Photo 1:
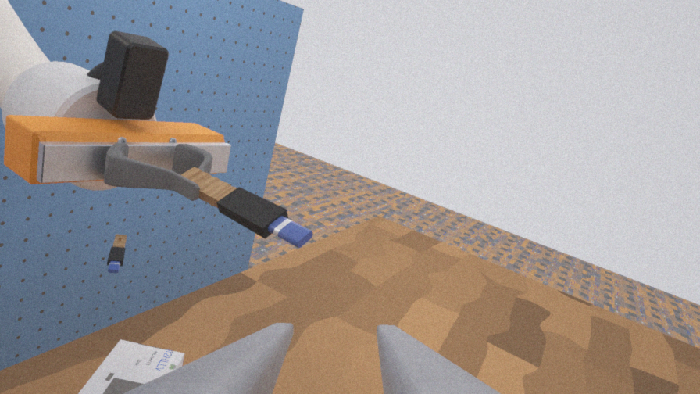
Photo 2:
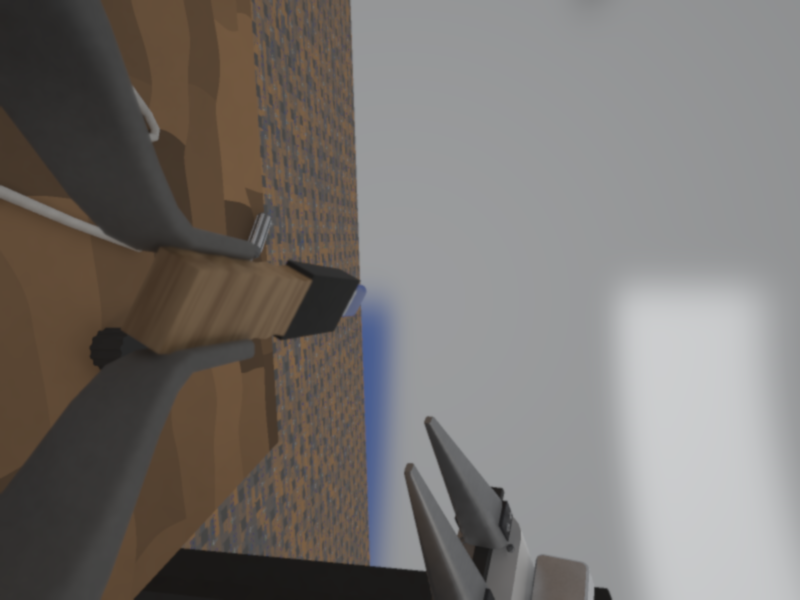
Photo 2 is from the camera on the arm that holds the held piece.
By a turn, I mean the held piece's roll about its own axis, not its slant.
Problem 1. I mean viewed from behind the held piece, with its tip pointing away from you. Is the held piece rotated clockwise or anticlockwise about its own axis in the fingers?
Clockwise

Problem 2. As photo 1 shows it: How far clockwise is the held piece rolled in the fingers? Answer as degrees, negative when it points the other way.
-29
